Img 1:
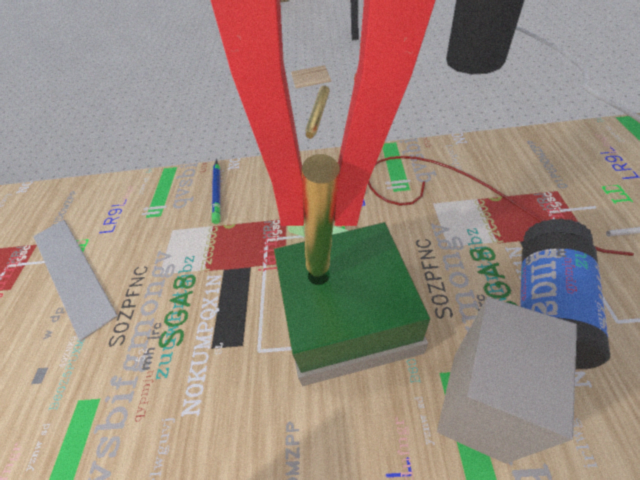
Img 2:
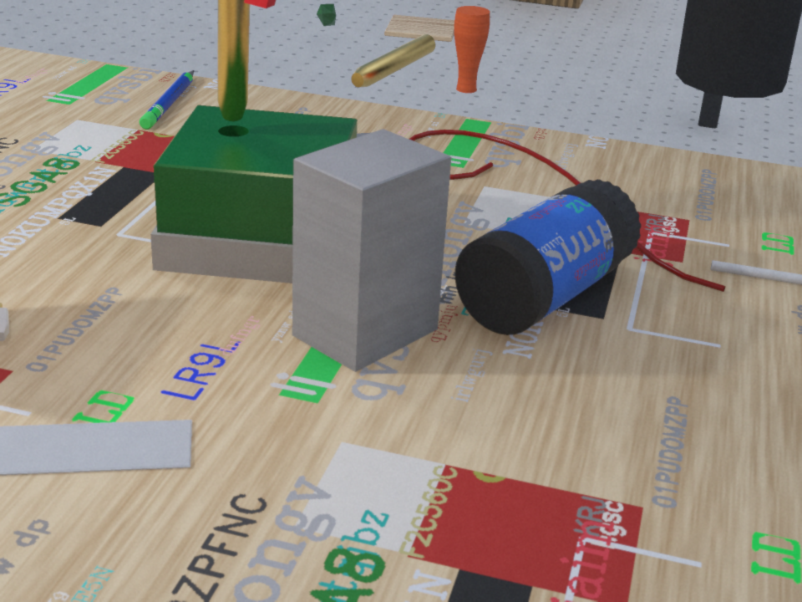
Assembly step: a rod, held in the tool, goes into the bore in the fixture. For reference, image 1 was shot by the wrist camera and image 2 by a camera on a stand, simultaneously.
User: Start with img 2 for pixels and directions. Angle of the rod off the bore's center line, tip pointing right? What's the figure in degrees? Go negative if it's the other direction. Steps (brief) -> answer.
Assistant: Tip at (232, 115)
50 mm back along its center line: (233, 15)
If it were straight, that would be at (230, 5)
The difference has a component of 3.1 px right
At about 2.38 px/mm, that's 3.1 / 2.38 = 1.3 mm
Its top leans asin(1.3 / 50) = 1° that way, so its tip points left
Answer: -1
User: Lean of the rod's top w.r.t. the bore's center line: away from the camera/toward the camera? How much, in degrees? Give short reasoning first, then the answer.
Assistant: If it were straight, the rod would be seen about 69° from end-on
It's seen about 56° from end-on
Its top leans 69 - 56 = 13° toward the camera, so its tip points away from the camera
Answer: Toward, 13°
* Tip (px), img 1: (317, 269)
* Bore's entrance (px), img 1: (318, 275)
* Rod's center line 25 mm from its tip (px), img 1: (318, 251)
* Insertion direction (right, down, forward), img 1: [0.10, 0.62, 0.78]
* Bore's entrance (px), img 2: (233, 131)
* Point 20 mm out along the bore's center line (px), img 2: (232, 88)
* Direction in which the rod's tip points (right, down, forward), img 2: [-0.11, 0.73, 0.67]
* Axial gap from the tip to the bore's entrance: 7.6 mm
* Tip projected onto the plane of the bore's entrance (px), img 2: (232, 131)
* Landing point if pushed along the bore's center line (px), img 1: (318, 276)
